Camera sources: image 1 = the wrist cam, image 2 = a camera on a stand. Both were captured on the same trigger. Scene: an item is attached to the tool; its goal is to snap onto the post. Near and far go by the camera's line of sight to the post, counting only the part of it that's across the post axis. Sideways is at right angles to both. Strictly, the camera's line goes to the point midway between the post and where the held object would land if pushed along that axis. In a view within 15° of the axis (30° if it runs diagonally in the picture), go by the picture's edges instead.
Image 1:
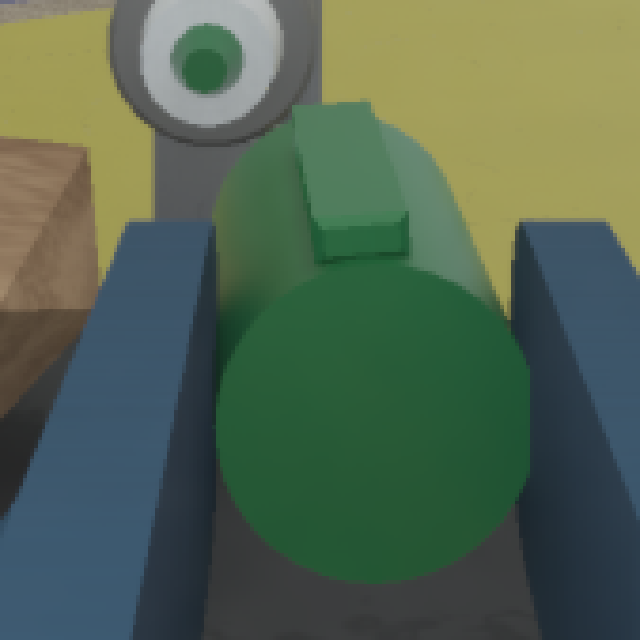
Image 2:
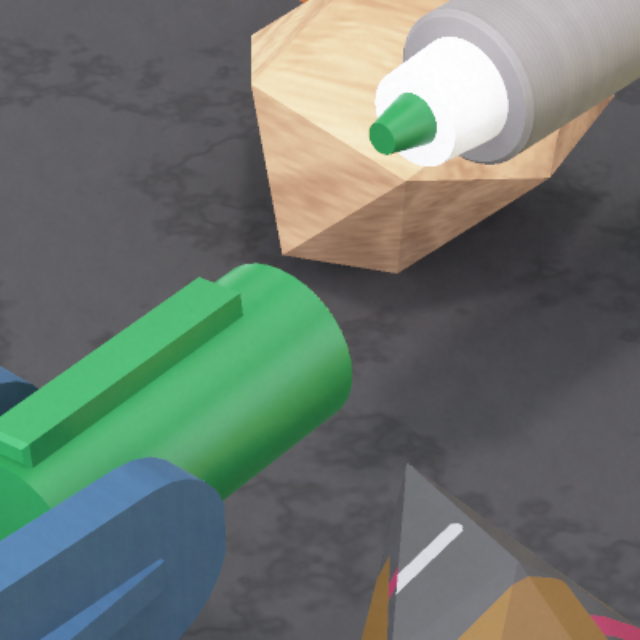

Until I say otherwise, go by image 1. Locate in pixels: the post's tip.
(204, 70)
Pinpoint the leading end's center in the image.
(335, 234)
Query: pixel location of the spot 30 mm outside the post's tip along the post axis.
(183, 149)
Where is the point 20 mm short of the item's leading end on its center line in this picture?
(354, 324)
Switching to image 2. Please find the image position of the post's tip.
(381, 138)
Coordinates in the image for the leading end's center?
(285, 340)
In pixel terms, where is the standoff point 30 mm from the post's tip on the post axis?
(174, 264)
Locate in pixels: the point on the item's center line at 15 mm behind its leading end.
(180, 417)
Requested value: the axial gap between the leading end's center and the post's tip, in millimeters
25.5
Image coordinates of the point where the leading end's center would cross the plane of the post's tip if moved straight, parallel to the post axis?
(456, 229)
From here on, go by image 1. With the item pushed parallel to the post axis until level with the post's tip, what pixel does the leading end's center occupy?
(332, 156)
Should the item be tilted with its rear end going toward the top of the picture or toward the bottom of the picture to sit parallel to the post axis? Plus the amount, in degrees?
1.3° up
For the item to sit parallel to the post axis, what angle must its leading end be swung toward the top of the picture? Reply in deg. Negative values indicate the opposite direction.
-1.3
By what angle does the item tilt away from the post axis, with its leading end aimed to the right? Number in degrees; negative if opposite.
-2.8
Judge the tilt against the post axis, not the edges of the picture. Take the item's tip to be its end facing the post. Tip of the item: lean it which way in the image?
Right
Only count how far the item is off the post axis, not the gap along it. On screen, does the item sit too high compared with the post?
No
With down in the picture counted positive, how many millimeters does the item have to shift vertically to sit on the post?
-6.6 mm
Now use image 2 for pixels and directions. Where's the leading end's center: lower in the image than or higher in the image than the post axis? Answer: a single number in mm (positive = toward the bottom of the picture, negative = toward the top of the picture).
11.7
